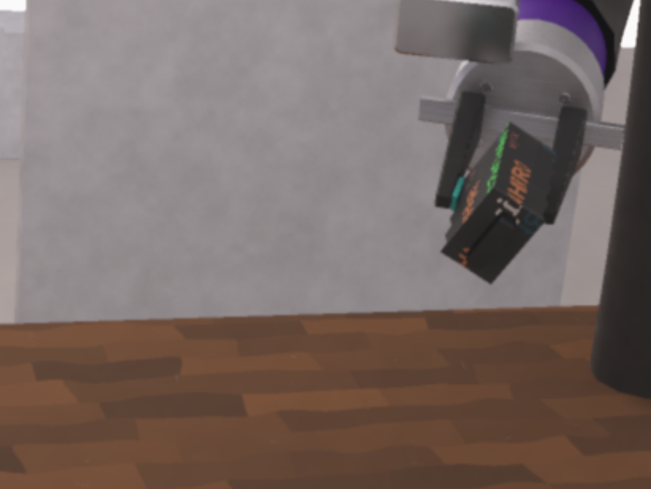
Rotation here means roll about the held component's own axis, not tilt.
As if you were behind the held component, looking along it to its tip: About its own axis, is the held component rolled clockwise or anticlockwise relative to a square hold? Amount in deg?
Anticlockwise, 28°

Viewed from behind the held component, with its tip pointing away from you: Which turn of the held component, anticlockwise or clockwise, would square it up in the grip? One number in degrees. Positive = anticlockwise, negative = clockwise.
-28
